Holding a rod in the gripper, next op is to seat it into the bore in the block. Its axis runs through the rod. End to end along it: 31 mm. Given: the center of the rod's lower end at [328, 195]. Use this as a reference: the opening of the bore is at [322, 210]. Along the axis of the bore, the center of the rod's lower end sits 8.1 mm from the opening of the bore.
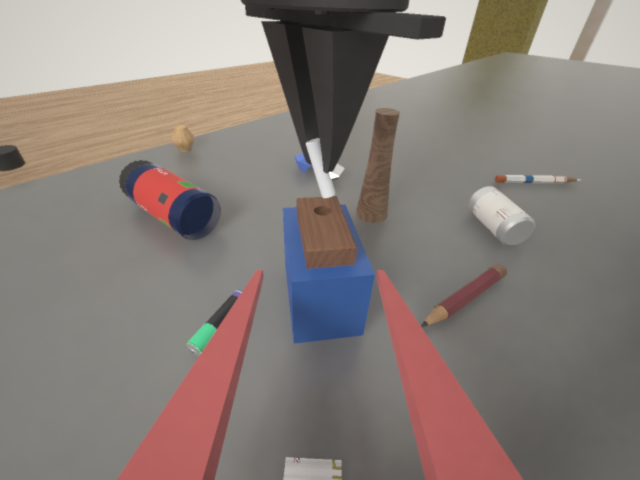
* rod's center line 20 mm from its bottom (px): [318, 161]
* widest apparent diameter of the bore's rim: 18 px
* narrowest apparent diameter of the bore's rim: 9 px
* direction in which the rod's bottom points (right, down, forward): [0.28, 0.85, 0.45]
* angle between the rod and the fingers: 21°
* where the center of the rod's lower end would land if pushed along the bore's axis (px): [328, 207]
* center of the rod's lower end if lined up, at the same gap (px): [323, 198]
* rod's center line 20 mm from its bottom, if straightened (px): [330, 162]
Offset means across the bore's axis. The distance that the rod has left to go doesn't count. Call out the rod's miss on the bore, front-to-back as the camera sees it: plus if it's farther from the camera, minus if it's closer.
+3.3 mm
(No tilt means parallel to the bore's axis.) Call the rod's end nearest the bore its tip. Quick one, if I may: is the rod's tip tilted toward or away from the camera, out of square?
Toward
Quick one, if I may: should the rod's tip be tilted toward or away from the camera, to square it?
Away
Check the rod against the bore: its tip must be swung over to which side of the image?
Left
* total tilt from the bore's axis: 21°
